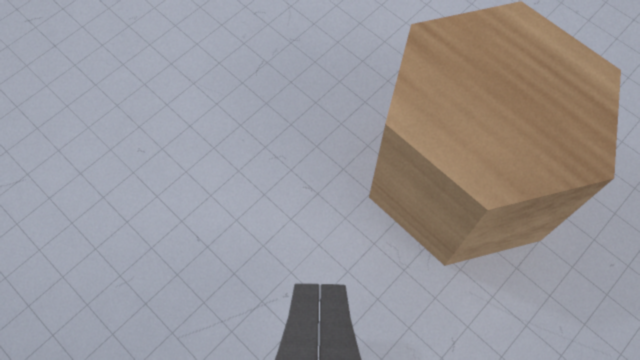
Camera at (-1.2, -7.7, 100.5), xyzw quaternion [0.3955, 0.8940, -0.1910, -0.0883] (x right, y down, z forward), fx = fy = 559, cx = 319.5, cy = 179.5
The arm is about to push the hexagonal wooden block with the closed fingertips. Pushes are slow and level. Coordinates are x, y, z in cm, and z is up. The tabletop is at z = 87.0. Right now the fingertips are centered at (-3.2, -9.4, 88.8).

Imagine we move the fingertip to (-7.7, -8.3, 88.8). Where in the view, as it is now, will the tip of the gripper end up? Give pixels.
(489, 184)

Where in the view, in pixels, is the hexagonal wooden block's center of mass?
(480, 140)

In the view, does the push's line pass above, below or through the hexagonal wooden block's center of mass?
Below it

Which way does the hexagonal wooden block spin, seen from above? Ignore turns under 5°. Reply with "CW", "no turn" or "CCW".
CCW

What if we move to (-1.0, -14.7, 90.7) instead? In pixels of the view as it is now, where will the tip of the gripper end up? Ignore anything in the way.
(40, 175)

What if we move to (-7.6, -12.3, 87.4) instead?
(349, 115)

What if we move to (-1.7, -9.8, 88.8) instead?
(259, 338)

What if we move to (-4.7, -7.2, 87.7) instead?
(437, 321)
